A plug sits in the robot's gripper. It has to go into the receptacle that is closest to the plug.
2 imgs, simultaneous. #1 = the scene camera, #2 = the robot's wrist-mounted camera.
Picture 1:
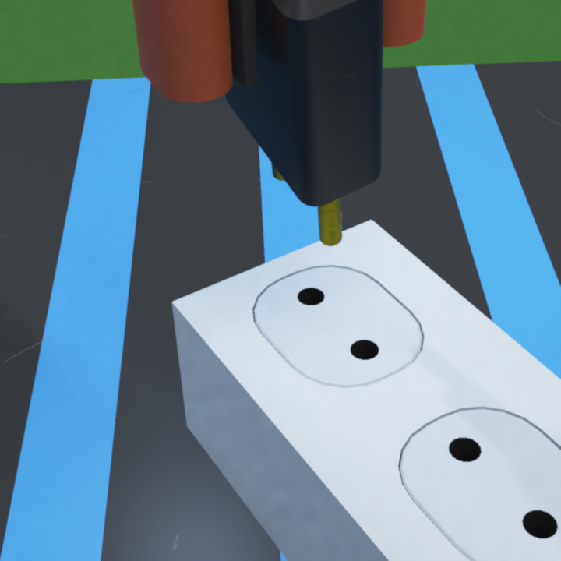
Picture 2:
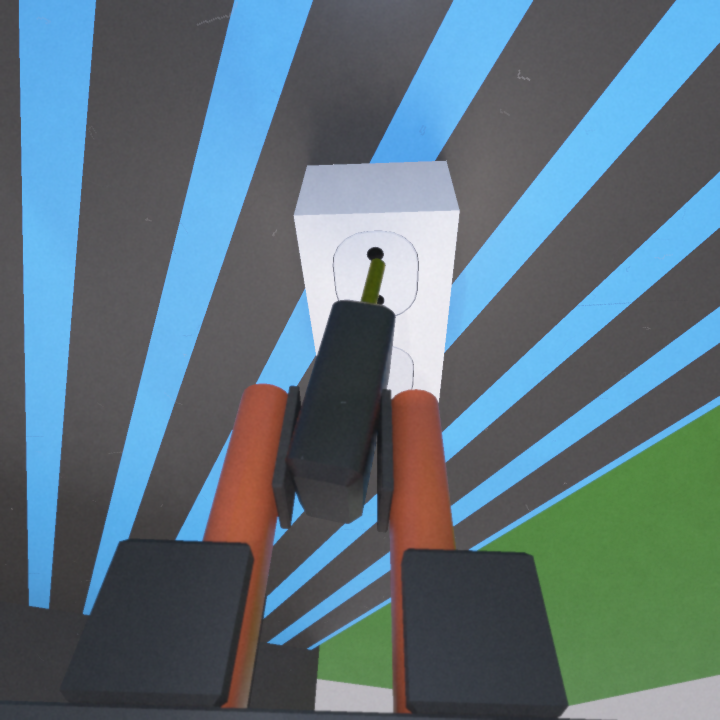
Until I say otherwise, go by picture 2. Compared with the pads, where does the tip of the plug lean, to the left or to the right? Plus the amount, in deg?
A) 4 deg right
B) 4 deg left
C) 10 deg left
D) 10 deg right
D
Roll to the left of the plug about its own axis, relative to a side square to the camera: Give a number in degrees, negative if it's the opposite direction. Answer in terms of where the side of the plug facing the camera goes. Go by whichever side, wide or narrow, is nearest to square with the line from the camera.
7
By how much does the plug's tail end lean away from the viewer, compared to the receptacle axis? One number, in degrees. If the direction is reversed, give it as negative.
12
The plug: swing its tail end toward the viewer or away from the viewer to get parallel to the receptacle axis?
toward
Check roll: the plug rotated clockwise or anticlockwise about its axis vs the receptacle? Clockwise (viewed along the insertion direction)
clockwise
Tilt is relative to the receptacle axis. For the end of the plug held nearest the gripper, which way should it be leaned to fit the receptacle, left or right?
right
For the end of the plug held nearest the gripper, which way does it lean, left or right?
left
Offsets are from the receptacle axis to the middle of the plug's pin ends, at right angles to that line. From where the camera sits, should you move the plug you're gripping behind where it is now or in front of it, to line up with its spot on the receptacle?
Behind
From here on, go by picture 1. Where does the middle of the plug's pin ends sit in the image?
(306, 205)
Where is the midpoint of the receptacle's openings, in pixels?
(337, 322)
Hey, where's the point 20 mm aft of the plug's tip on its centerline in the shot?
(301, 135)
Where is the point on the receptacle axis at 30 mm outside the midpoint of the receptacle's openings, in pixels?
(339, 201)
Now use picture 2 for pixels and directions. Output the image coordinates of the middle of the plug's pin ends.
(377, 286)
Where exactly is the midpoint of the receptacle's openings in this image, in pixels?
(376, 278)
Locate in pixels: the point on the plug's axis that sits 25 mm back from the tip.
(360, 356)
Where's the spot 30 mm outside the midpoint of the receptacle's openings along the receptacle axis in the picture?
(375, 336)
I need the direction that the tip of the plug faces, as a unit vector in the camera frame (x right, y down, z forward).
[0.19, -0.82, 0.54]
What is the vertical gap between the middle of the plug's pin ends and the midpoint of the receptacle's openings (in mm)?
22
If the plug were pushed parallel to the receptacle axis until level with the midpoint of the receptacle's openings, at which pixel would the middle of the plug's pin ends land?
(377, 247)
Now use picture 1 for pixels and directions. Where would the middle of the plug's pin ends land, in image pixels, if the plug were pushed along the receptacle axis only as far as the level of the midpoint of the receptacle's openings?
(307, 288)
